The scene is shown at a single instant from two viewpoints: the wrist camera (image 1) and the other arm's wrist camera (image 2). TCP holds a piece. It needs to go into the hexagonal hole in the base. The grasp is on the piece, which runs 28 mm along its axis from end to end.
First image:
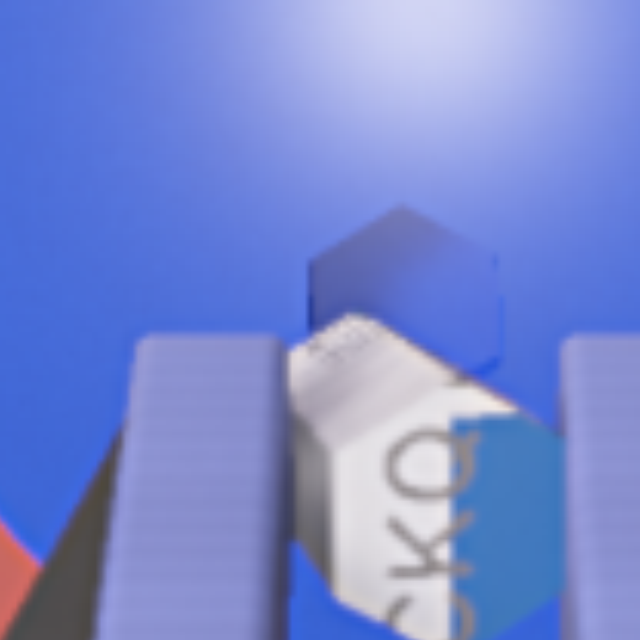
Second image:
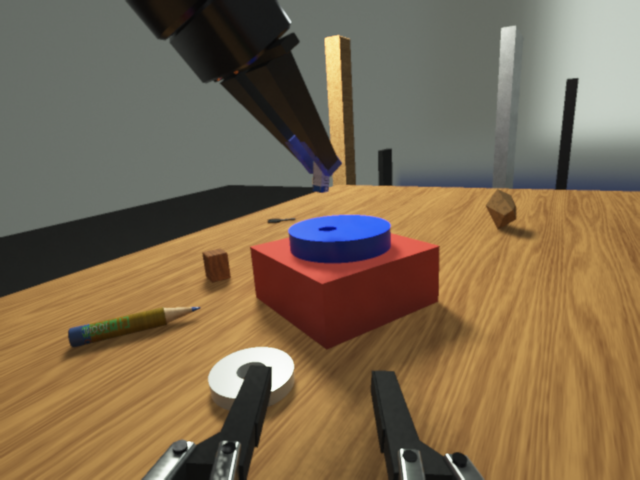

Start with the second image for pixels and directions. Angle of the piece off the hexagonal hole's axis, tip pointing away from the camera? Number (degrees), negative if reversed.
+10
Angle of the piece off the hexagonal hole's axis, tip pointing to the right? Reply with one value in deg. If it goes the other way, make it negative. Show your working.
Tip at (320, 190)
10 mm back along its center line: (321, 177)
If it were straight, that would be at (319, 177)
The difference has a component of 1.5 px to the right
At about 1.29 px/mm, that's 1.5 / 1.29 = 1.2 mm
Its back end leans asin(1.2 / 10) = 7° that way, so its tip points to the left
=> -7
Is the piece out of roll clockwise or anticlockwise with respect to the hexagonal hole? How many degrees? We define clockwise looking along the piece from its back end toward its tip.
2 degrees clockwise
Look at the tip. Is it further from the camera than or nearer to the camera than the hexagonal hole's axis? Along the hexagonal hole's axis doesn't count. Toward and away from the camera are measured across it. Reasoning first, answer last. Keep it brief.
Tip at (320, 190), hexagonal hole at (327, 228)
Gap along the axis ≈ 31.5 mm
Pushed straight in, it lands at (322, 228)
Its miss has a component of 0.3 px further from the camera
Scale that way ≈ 0.32 px/mm
Offset = 0.3 / 0.32 = 0.9 mm
=> Further
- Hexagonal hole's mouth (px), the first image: (404, 313)
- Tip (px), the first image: (358, 426)
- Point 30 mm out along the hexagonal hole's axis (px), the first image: (400, 378)
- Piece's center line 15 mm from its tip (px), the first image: (405, 471)
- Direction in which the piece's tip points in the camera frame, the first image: [-0.21, 0.01, 0.98]
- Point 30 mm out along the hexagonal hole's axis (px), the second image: (325, 191)
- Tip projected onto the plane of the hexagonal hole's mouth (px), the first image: (370, 349)
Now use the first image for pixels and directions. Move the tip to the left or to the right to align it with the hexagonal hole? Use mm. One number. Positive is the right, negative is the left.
+2.6
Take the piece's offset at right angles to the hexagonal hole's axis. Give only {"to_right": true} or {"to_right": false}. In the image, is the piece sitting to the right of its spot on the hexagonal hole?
{"to_right": false}
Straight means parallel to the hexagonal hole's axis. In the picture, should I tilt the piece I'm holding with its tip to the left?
No
